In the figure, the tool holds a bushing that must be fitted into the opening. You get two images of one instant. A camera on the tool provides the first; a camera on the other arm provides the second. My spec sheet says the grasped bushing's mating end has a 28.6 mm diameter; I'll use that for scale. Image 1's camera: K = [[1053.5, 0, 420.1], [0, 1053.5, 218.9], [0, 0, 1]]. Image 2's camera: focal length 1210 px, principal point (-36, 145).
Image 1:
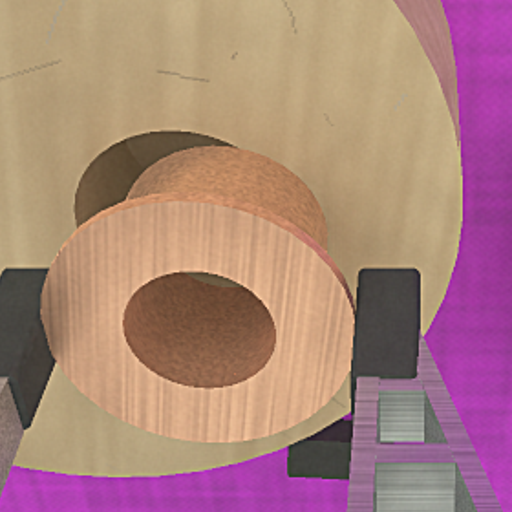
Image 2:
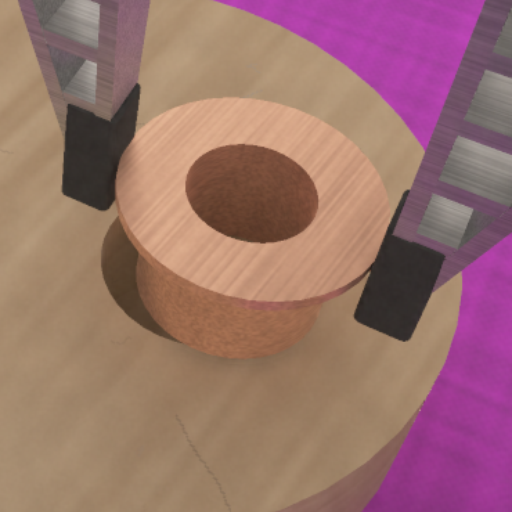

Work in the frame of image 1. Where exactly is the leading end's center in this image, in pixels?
(225, 234)
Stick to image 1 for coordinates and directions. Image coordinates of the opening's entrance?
(185, 224)
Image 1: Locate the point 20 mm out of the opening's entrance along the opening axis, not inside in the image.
(156, 319)
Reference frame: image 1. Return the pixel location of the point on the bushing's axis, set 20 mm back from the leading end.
(201, 326)
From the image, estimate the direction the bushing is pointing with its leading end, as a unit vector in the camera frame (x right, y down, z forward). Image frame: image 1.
[0.00, -0.56, 0.83]
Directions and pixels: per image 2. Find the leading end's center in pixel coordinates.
(228, 281)
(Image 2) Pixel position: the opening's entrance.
(197, 263)
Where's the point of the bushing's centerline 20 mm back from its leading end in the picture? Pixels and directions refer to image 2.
(250, 196)
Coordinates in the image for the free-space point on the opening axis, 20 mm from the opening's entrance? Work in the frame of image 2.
(214, 182)
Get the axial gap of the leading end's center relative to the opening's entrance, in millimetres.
0.6 mm
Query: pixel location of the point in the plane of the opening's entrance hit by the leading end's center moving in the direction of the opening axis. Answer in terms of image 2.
(227, 283)
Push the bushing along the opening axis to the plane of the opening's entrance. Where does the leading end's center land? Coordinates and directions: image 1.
(226, 231)
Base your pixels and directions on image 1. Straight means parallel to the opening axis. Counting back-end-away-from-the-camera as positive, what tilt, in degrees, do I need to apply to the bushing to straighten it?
2 degrees
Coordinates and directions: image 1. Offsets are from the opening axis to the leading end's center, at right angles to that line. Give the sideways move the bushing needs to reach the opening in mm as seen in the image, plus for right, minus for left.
-5.7 mm
